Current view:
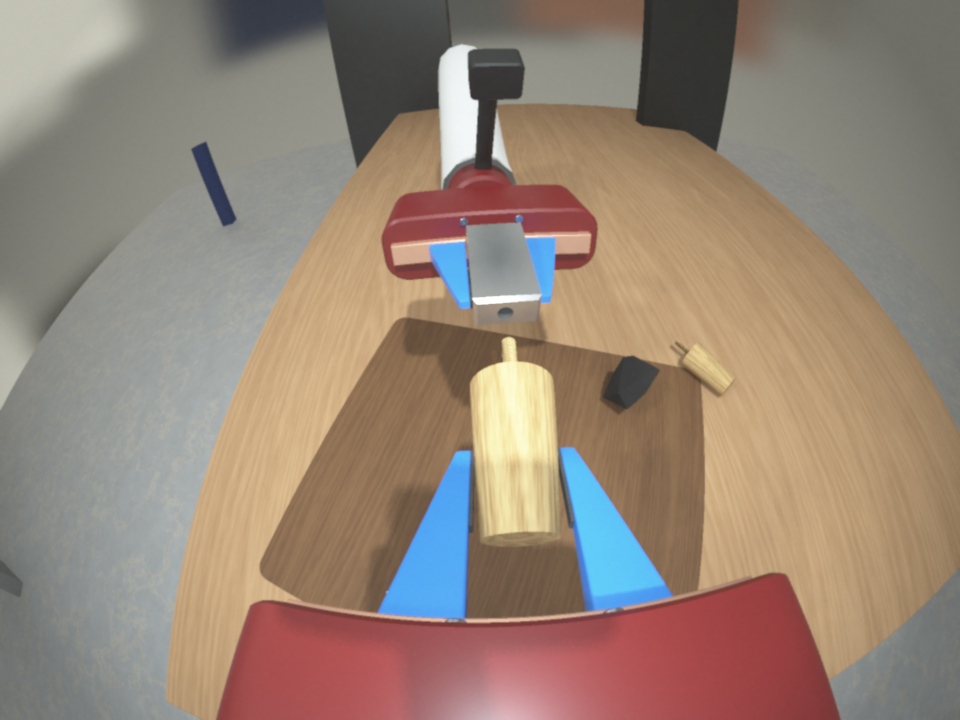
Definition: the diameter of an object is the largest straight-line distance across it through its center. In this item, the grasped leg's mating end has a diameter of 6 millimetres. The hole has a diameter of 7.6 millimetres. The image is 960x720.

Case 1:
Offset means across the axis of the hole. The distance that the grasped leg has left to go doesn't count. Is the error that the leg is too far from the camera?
No
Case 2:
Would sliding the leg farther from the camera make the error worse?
No
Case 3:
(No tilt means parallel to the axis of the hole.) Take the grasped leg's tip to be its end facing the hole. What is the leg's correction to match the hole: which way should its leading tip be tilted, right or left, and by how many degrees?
Left, 4 degrees
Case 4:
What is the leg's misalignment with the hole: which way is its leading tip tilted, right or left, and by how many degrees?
Right, 4 degrees
